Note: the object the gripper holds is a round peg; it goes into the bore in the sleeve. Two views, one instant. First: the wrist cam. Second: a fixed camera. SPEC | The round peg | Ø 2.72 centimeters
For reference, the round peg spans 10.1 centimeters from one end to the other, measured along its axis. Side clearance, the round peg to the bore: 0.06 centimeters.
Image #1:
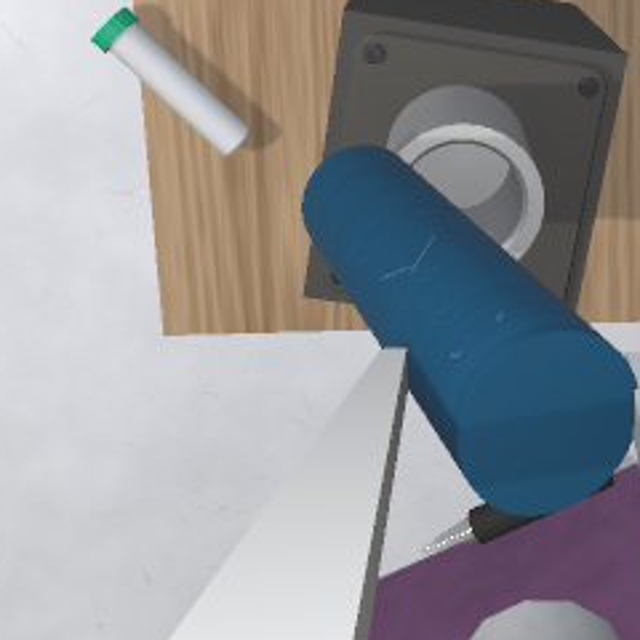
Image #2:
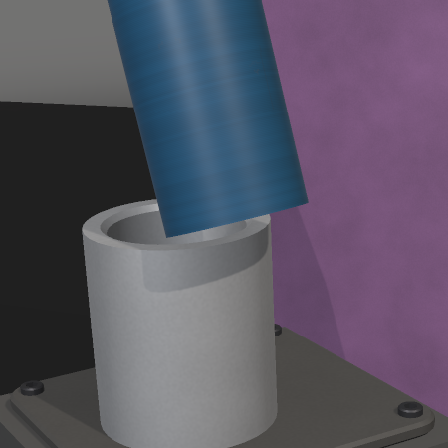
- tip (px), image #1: (361, 203)
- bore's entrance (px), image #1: (462, 204)
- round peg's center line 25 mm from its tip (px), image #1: (392, 240)
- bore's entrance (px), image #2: (176, 221)
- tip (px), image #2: (237, 220)
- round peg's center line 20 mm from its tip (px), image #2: (211, 113)
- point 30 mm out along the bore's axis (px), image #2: (166, 70)
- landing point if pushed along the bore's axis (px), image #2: (238, 247)
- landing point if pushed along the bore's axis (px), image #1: (362, 196)

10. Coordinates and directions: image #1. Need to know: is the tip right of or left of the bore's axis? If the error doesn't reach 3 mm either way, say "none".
left

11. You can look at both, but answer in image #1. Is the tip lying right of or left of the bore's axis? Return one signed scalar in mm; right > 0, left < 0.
-23

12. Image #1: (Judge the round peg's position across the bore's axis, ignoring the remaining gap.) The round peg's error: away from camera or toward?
Toward the camera.

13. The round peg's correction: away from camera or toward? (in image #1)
Away from the camera.
